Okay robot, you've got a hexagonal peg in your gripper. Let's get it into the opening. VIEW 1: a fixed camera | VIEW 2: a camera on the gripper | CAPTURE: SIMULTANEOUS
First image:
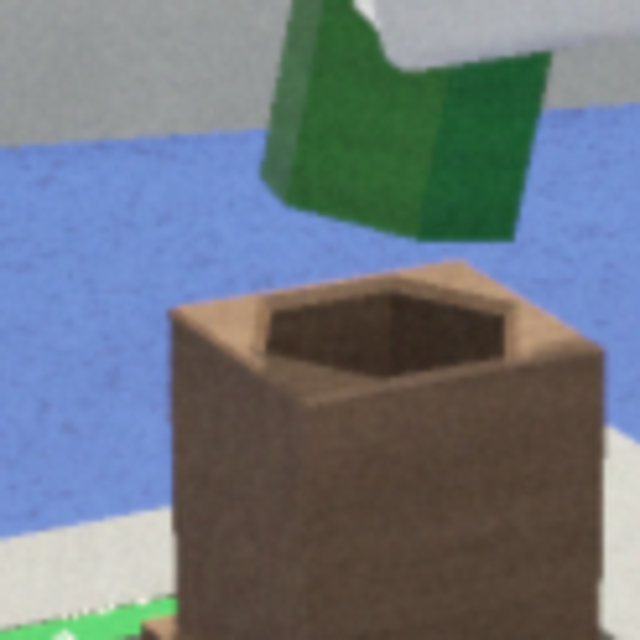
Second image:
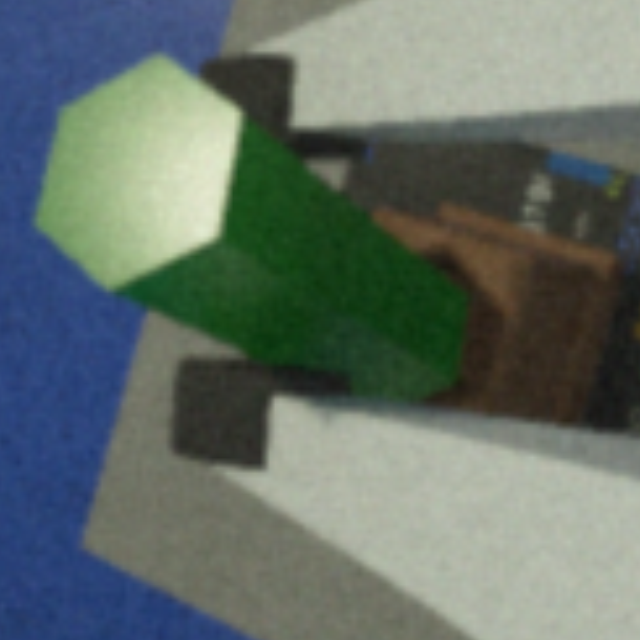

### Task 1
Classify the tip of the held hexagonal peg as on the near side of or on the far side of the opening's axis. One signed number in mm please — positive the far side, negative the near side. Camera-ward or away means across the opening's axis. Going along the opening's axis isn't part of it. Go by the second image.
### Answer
0
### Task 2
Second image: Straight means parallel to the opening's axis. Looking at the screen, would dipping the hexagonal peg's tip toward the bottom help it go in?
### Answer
No
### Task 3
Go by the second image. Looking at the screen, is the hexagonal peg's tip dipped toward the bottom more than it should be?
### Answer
Yes
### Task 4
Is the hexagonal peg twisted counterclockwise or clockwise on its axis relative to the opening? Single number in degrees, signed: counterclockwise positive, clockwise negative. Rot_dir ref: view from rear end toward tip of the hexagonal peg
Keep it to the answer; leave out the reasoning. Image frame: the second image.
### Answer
13
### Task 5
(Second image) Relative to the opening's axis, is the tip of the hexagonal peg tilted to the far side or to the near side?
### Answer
Far side
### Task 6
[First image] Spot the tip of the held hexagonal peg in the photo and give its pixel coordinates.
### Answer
(385, 209)
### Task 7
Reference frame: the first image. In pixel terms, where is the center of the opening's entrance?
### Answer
(386, 325)
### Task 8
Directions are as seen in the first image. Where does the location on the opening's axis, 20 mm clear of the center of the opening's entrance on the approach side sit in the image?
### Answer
(386, 65)
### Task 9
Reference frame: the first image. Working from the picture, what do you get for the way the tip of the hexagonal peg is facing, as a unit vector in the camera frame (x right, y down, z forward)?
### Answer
[-0.22, 0.94, 0.27]
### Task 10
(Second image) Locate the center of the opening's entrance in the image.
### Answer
(423, 330)
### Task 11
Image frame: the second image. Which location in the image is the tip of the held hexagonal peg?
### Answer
(393, 331)
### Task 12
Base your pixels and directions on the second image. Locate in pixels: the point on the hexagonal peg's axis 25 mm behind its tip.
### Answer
(303, 275)
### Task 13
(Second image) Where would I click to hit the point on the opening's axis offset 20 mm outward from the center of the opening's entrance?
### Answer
(352, 332)
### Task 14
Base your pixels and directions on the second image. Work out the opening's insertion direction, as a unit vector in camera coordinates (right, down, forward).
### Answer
[0.48, 0.09, 0.87]
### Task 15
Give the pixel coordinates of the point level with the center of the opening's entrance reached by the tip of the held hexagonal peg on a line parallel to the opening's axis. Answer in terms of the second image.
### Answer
(422, 330)
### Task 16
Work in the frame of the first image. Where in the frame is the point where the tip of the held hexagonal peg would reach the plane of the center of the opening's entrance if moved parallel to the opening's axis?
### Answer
(385, 325)
